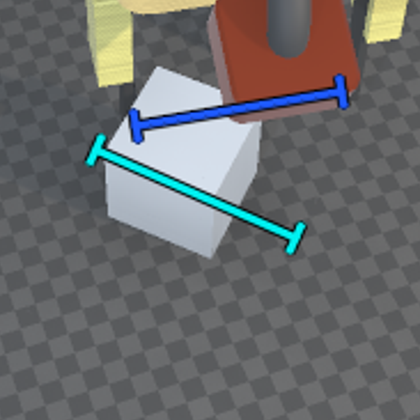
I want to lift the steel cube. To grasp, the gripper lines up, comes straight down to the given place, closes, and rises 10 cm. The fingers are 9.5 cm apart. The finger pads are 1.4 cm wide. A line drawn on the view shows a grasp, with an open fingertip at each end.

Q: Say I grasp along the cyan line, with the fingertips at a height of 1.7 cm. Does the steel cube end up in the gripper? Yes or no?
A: Yes
